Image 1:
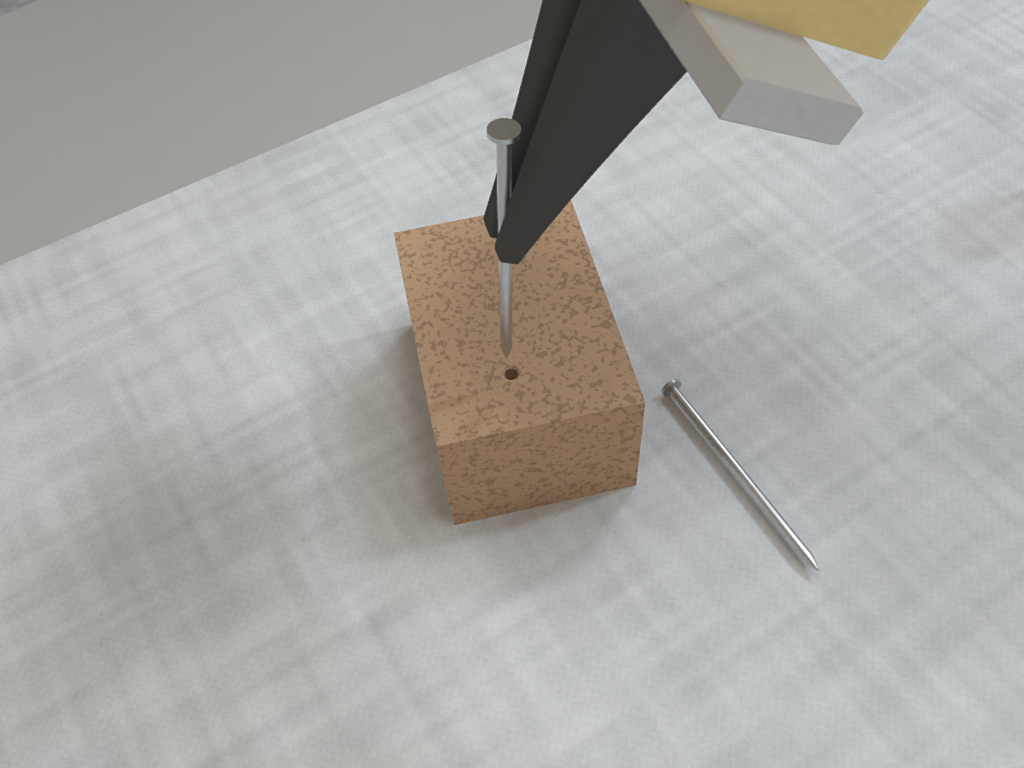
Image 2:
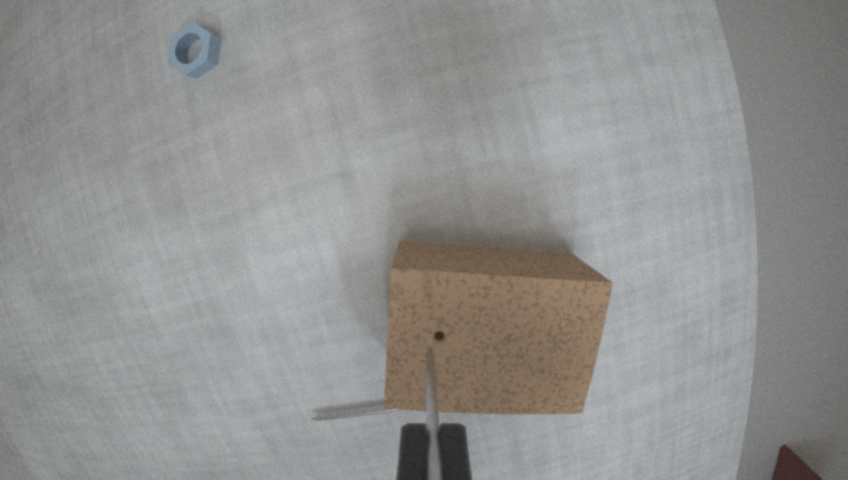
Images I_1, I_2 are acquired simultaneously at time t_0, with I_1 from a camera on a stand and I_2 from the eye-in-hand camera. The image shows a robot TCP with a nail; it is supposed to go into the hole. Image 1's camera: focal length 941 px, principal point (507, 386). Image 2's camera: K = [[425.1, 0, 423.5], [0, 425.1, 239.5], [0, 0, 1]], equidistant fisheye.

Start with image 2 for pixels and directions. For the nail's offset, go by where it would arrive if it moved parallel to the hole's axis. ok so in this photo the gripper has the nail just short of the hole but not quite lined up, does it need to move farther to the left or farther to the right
farther to the right

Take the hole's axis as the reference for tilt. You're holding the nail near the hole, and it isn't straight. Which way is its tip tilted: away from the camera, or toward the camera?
toward

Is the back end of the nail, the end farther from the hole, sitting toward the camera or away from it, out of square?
Away from it

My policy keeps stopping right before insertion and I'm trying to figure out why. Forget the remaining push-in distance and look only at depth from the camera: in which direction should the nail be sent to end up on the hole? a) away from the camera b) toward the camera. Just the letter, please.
a

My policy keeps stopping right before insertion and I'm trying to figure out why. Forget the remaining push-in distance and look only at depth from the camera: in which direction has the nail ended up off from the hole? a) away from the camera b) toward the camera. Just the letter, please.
b
